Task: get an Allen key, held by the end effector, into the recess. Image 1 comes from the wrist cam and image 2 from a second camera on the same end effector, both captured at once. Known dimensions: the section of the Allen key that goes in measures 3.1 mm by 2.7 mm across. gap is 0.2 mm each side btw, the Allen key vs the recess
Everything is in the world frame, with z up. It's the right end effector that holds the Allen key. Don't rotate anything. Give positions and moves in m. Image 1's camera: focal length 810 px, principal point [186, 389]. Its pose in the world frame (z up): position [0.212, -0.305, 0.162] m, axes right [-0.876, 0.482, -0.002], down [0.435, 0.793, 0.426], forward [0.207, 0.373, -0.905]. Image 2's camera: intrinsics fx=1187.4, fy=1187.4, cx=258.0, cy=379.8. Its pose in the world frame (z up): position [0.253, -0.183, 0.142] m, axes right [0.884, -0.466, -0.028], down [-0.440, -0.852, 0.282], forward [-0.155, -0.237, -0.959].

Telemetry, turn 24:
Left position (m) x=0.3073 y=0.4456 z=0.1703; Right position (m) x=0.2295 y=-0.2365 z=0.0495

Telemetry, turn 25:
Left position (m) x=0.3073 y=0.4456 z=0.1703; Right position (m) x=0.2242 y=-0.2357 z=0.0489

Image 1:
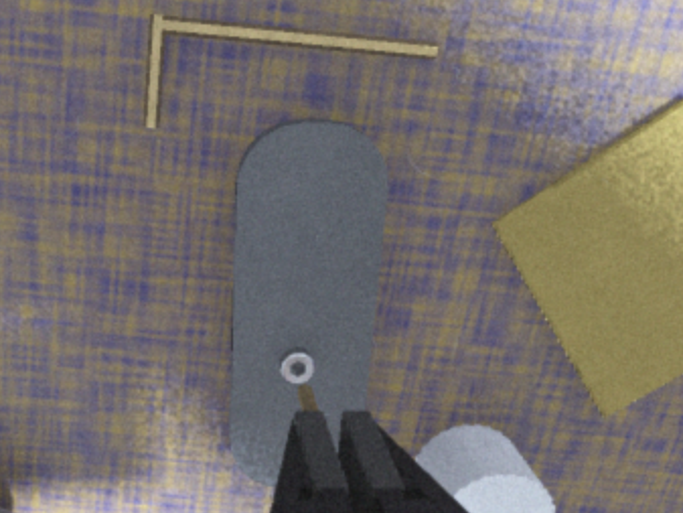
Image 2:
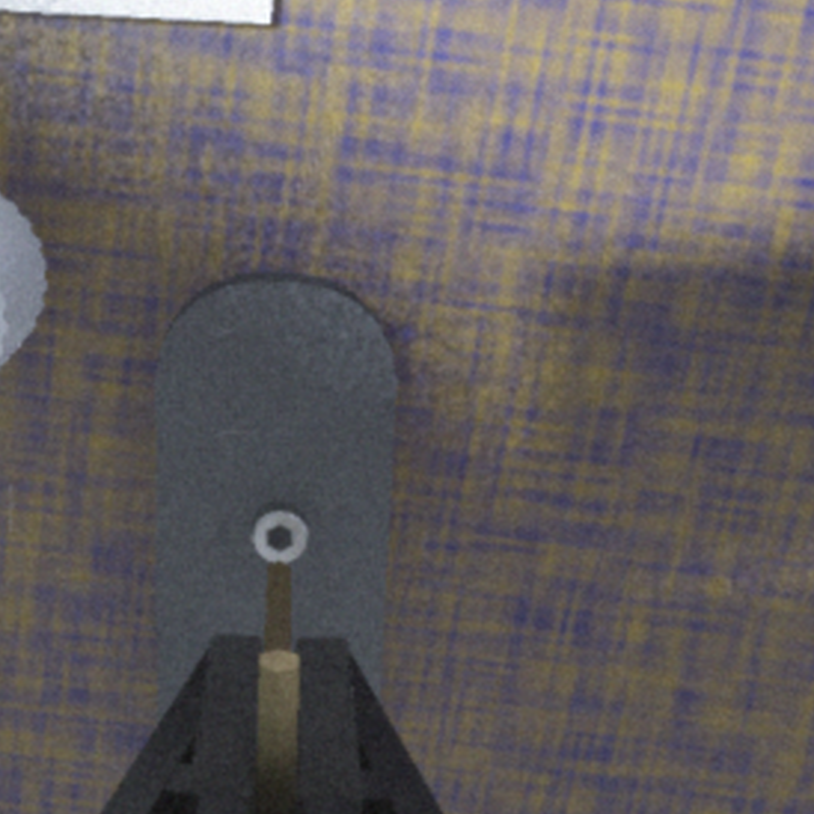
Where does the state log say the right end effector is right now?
x=0.2242 y=-0.2357 z=0.0489
